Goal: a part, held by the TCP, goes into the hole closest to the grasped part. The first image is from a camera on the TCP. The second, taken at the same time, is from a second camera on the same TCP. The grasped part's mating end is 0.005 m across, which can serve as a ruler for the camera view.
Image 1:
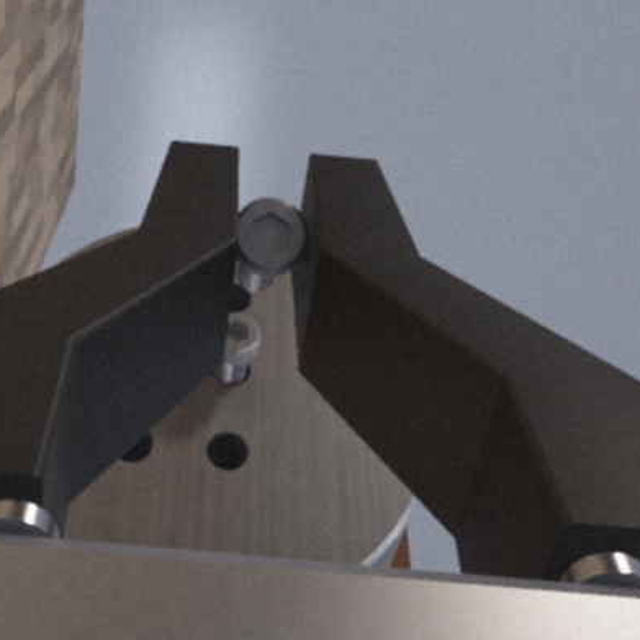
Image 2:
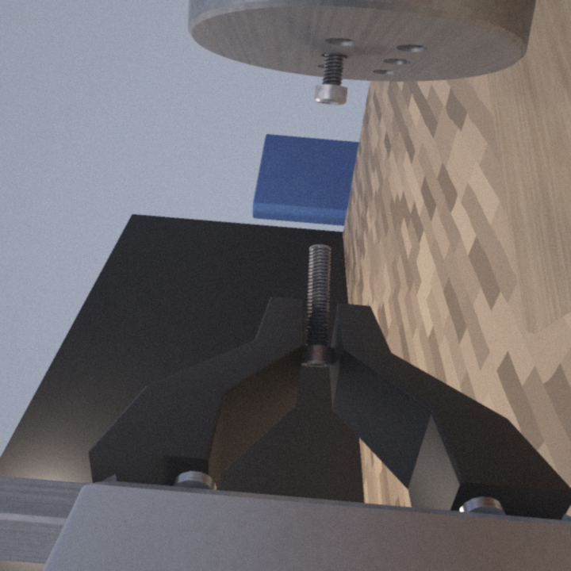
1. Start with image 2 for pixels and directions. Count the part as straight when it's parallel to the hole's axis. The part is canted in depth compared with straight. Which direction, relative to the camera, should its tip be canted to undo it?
Toward the camera

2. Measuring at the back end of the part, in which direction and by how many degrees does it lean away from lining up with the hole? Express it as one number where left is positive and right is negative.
-4°

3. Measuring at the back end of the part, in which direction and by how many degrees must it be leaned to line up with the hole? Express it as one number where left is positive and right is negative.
+4°
